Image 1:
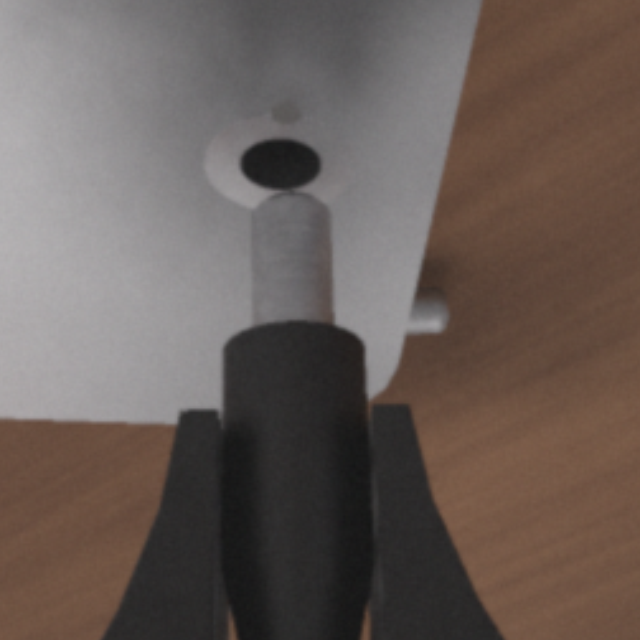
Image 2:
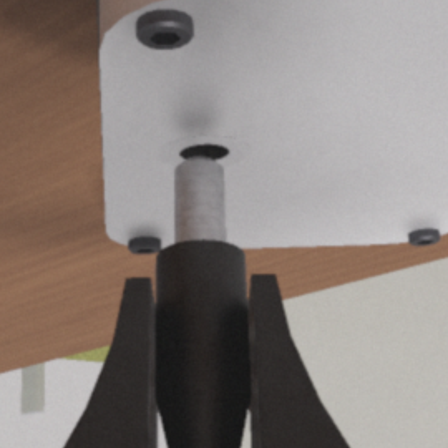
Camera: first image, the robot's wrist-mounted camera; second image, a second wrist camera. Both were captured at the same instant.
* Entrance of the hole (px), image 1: (280, 164)
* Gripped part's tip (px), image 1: (291, 205)
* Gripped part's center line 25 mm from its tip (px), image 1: (298, 564)
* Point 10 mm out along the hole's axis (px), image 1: (278, 283)
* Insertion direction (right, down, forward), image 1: [-0.02, -0.76, 0.65]
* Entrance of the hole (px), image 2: (204, 152)
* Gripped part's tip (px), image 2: (198, 164)
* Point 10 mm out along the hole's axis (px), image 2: (208, 238)
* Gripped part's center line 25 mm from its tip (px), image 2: (203, 392)
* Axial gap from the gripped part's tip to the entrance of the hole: 2 mm
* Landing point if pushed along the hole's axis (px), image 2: (198, 147)
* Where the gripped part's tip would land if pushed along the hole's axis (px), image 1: (291, 181)

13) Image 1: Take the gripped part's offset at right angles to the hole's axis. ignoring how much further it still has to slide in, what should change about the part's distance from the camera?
make it closer

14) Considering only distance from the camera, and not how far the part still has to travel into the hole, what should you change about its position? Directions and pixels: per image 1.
Move it closer to the camera

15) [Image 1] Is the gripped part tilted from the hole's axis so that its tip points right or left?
Left

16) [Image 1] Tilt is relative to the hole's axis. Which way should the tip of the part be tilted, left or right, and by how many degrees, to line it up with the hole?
Right, 2 degrees

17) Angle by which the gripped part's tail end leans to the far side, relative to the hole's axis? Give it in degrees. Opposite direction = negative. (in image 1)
8

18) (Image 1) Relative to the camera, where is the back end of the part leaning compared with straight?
Away from the camera
